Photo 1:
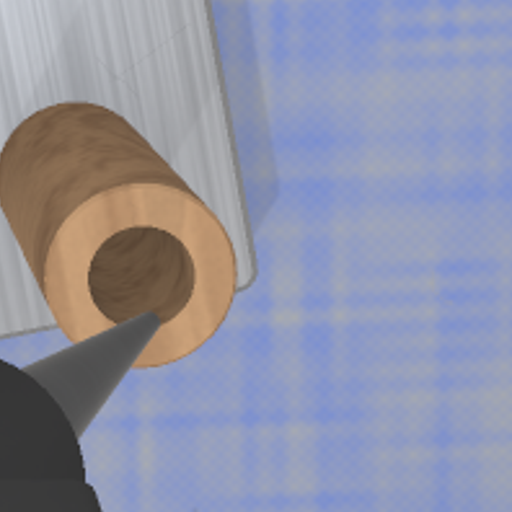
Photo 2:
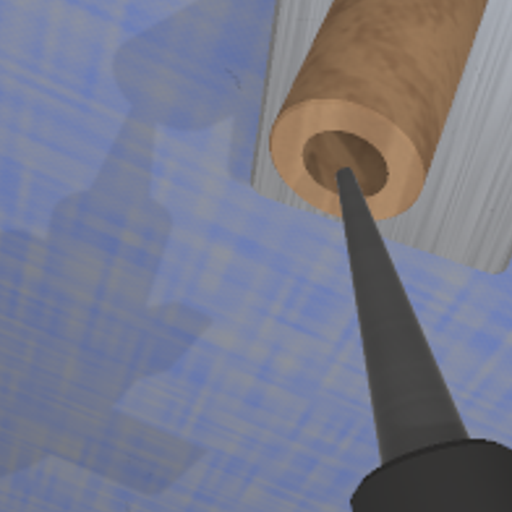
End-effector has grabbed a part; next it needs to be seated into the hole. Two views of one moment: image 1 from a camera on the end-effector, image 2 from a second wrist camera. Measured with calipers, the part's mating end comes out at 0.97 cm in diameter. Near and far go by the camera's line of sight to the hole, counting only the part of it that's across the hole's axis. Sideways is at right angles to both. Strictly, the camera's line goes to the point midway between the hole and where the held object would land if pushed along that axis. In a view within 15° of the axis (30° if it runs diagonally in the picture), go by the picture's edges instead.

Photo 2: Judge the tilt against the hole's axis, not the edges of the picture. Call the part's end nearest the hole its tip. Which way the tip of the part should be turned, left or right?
It should be turned to the right.
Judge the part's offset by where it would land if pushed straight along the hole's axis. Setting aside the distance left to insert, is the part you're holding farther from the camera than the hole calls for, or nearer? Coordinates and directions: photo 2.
Nearer
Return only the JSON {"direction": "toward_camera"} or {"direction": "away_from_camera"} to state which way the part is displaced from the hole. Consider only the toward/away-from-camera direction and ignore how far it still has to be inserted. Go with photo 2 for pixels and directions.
{"direction": "toward_camera"}
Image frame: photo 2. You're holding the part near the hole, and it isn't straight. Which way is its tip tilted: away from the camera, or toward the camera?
toward
